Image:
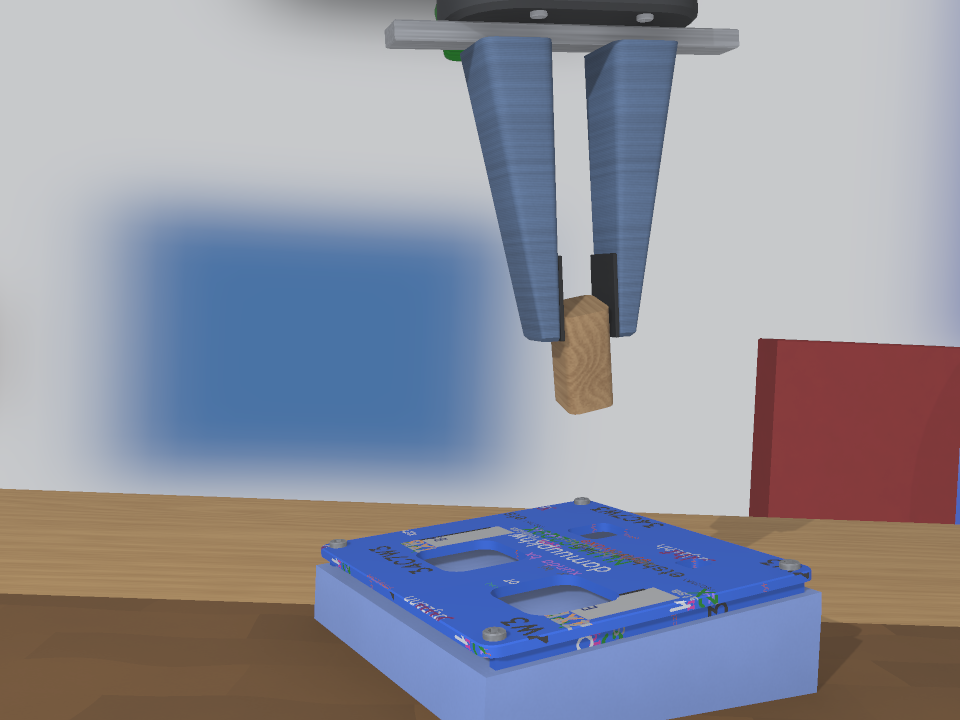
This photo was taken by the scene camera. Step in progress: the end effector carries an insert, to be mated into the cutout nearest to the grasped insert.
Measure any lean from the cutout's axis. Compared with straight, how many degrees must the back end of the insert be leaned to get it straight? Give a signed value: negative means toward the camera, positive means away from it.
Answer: +19°

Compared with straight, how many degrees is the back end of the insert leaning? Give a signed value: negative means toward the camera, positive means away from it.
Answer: -19°

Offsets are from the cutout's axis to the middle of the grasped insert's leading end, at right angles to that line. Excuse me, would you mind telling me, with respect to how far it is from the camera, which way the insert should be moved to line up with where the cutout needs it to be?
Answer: Farther from the camera

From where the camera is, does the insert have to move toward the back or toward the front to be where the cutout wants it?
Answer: back

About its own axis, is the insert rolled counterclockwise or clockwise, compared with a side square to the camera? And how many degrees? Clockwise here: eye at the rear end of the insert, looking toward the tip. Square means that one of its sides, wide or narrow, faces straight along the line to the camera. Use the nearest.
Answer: 23° counterclockwise

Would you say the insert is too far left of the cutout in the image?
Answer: Yes

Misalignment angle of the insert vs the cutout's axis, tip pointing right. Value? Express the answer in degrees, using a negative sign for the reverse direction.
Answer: 1

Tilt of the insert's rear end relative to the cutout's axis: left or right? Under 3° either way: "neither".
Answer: neither

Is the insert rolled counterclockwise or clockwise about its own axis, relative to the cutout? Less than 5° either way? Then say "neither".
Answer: clockwise

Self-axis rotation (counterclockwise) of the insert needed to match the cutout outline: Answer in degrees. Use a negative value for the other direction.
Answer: 11
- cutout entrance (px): (598, 530)
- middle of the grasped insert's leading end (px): (584, 401)
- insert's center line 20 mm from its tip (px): (580, 345)
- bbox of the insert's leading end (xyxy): [552, 386, 616, 416]
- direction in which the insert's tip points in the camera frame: [0.10, 0.91, 0.40]
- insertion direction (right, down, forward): [0.05, 1.00, 0.09]
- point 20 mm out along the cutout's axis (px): (596, 471)
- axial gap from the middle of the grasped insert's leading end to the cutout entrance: 4.4 cm
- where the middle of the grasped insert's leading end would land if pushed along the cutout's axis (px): (589, 533)
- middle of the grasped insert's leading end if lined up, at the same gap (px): (593, 399)
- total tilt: 19°
